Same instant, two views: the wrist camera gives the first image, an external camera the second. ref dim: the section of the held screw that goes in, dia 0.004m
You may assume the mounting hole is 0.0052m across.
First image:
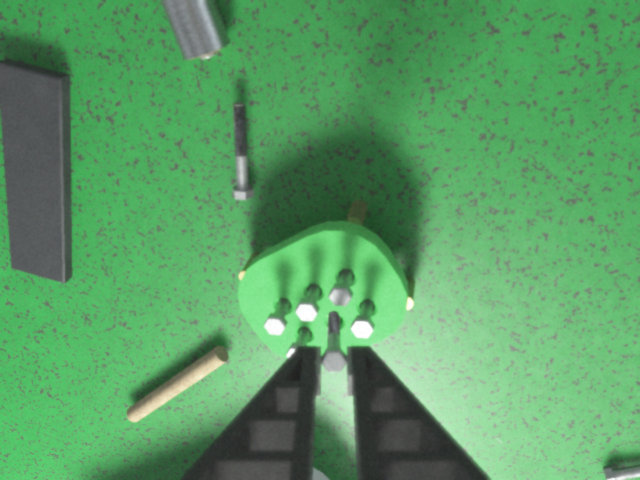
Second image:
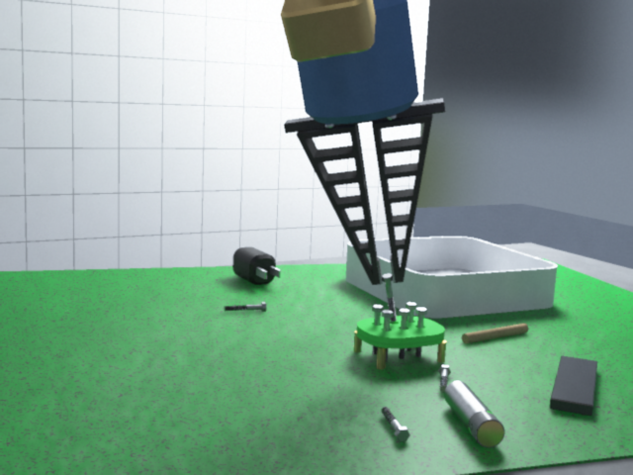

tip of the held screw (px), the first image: (333, 316)
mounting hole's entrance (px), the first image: (334, 321)
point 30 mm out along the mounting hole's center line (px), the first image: (316, 384)
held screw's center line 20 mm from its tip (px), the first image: (333, 344)
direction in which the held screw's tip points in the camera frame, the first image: [0.02, -0.28, 0.96]
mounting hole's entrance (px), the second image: (393, 322)
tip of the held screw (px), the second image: (393, 320)
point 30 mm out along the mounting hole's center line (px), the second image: (396, 276)
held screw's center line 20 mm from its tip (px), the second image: (389, 291)
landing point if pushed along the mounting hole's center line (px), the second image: (393, 324)
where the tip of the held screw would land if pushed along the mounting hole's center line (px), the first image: (335, 311)

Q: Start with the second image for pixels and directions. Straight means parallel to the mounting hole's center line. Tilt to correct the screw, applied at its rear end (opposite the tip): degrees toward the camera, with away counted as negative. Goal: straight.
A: -11°

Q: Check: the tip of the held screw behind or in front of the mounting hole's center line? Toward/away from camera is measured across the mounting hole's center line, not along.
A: in front

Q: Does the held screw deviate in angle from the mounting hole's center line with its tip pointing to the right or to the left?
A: right

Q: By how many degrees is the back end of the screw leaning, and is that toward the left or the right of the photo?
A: 11°, toward the left.
